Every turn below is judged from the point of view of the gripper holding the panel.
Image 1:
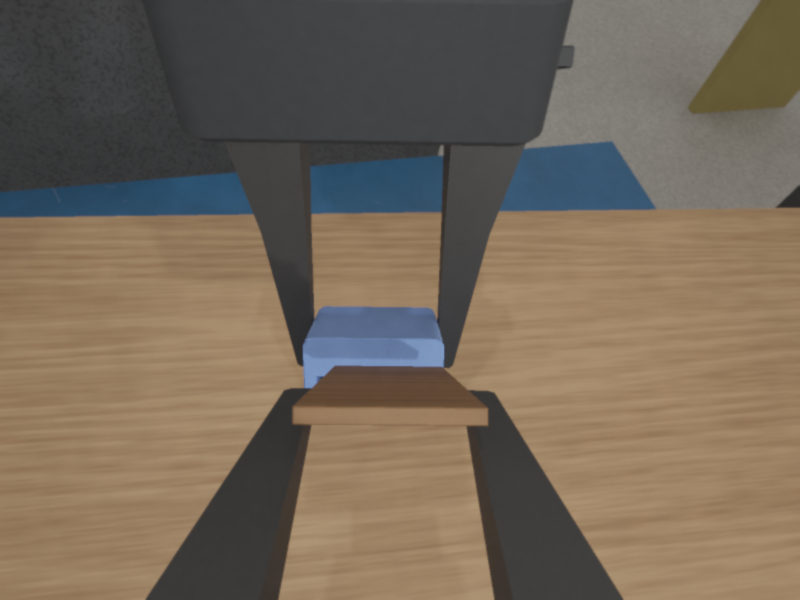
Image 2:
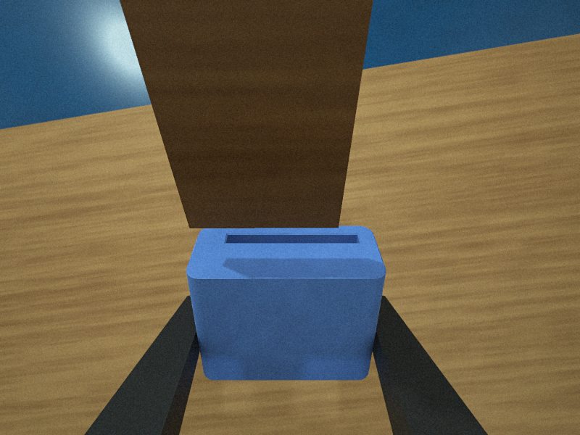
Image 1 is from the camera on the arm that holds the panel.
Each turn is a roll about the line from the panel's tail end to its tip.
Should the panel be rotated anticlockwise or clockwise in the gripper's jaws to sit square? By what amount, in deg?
0 deg
